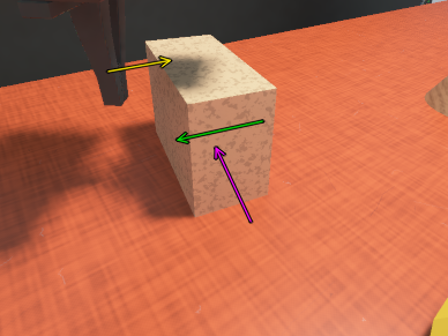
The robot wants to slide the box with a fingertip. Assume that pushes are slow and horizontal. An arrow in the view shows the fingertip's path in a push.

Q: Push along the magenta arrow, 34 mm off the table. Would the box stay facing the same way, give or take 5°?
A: Yes.
